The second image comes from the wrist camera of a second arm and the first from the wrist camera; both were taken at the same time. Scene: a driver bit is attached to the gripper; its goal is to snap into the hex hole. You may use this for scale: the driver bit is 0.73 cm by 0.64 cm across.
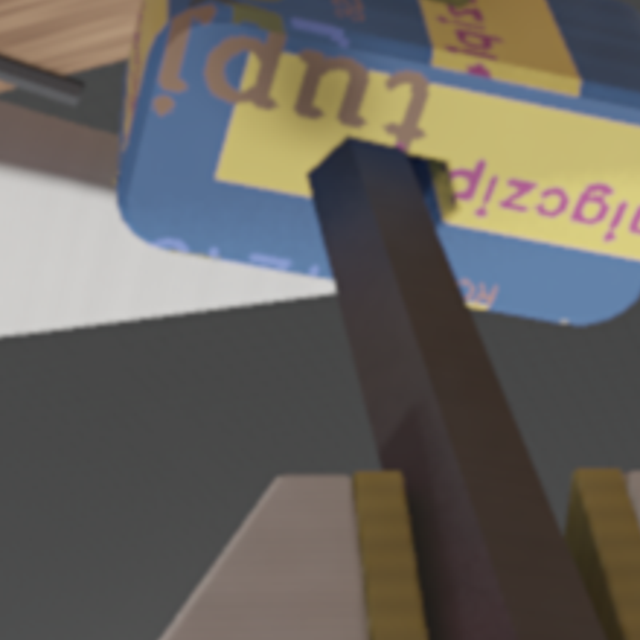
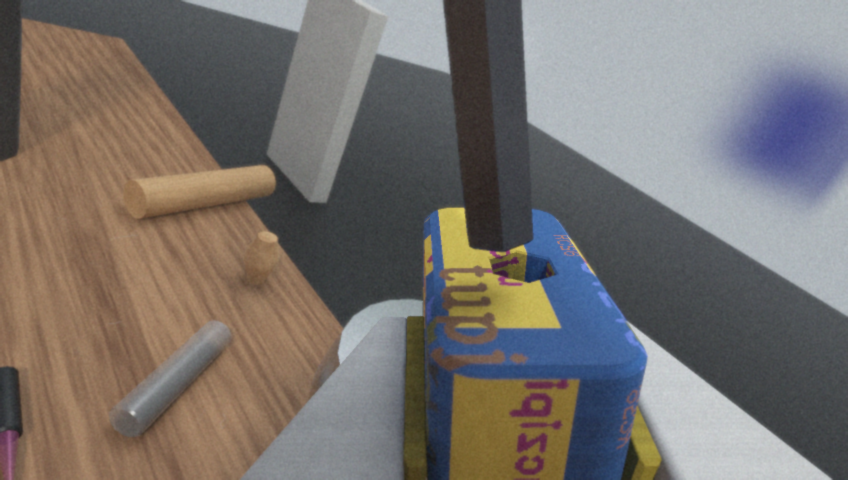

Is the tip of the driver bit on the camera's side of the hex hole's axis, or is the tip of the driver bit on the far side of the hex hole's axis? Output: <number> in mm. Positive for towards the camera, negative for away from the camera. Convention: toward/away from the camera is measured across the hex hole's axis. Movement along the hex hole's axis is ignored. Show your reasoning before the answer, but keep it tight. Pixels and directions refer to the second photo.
The second photo: leading end at (499, 239), hex hole at (521, 265)
The first photo: leading end at (359, 183), hex hole at (403, 198)
Let g be the gap along the axis, d the offset away from the second photo's camera, and s the offset to the right in the second photo
s ≈ -2.6 mm
In the second photo it looks 2.4 mm out along the axis: 0.9 g + 0.43 d + 0.01 s = 2.4
In the first photo it looks -2.5 mm across the axis (right is positive): 0.78 d - 0.63 s = -2.5
Solving: g = 5.2 mm, d = -5.3 mm
Final answer: +5.3
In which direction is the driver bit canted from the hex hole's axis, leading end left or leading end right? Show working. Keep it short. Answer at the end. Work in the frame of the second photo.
Leading end at (499, 239)
20 mm back along its center line: (482, 29)
If it were straight, that would be at (515, 28)
The difference has a component of 32.4 px left
At about 11.6 px/mm, that's 32.4 / 11.6 = 2.8 mm
Its rear end leans asin(2.8 / 20) = 8° that way, so its leading end points right
Final answer: right
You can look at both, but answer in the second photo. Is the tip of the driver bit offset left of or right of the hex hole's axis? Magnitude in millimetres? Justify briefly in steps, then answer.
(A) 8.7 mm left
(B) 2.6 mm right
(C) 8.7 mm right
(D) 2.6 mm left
Leading end at (499, 239), hex hole at (521, 265)
Gap along the axis ≈ 5.3 mm
Pushed straight in, it lands at (495, 285)
Its miss has a component of 24.2 px left
Scale that way ≈ 9.18 px/mm
Offset = 24.2 / 9.18 = 2.6 mm
Final answer: D
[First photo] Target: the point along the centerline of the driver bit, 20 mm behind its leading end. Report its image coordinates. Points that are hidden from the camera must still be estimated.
(413, 344)
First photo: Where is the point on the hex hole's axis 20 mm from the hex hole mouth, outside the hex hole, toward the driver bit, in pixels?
(445, 388)
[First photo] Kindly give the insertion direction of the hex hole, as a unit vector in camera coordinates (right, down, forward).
[-0.05, -0.57, 0.82]
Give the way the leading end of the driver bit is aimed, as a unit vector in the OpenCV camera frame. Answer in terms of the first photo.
[-0.09, -0.45, 0.89]
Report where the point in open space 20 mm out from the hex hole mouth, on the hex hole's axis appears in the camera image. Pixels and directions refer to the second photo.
(539, 84)
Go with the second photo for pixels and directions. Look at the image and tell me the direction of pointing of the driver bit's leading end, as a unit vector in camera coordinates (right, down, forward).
[0.13, 0.91, 0.40]
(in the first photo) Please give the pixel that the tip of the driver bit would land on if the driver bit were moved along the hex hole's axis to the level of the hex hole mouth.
(352, 140)
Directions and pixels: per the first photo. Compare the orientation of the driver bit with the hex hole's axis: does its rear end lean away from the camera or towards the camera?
towards
